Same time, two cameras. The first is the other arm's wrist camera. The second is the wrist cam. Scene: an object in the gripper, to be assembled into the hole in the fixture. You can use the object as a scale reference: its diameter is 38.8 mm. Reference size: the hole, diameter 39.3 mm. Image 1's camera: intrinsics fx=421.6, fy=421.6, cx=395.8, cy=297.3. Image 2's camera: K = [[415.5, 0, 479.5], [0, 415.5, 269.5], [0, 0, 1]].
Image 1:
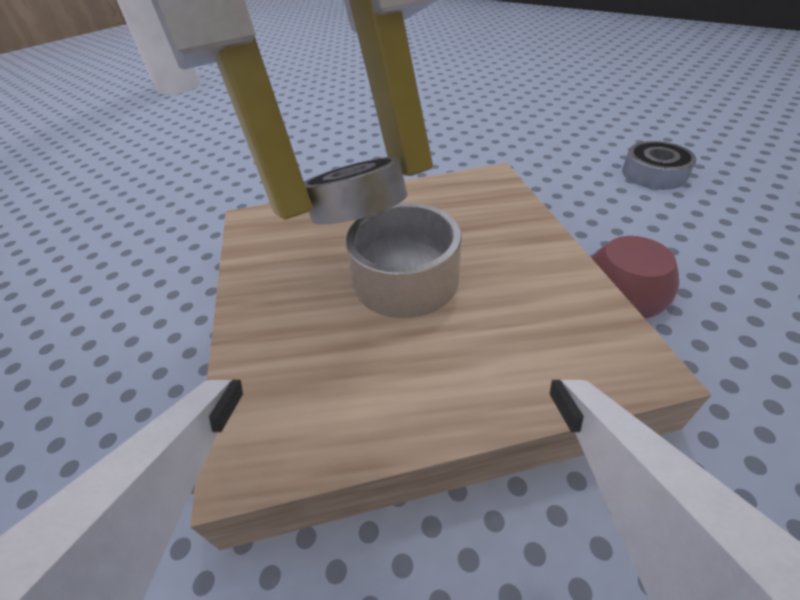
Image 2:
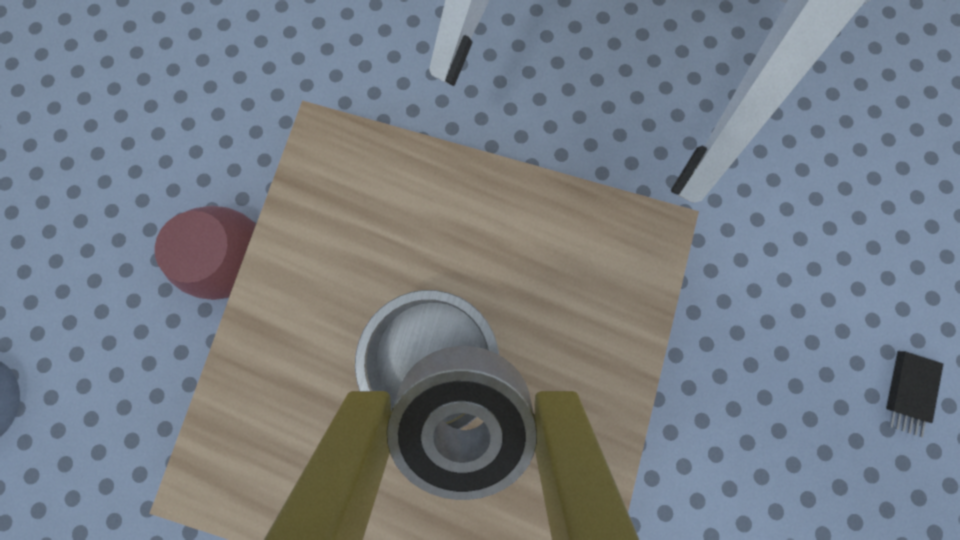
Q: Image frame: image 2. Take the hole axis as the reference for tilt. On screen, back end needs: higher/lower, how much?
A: Higher, 21.7°
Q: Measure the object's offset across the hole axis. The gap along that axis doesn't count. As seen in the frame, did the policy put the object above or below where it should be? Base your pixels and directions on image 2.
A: Below
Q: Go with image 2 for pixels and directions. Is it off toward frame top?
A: No
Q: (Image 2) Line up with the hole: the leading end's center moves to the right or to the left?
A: Left
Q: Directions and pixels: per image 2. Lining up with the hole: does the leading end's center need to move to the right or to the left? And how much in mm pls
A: 12.3 mm left
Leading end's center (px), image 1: (359, 206)
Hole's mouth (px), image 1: (403, 234)
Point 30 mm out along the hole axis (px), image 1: (398, 165)
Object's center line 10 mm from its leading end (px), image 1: (351, 181)
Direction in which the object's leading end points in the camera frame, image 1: [0.24, 0.87, 0.42]
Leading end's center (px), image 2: (463, 407)
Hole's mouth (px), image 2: (427, 362)
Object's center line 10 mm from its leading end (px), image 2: (462, 429)
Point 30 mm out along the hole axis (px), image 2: (411, 373)
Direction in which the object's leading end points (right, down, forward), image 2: [0.00, -0.25, 0.97]
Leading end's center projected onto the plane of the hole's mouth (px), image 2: (465, 400)
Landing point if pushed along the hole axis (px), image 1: (362, 230)
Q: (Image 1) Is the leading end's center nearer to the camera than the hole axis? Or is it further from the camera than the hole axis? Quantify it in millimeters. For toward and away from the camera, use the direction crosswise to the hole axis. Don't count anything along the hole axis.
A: 5.7 mm further
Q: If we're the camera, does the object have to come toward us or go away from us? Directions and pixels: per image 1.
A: toward us
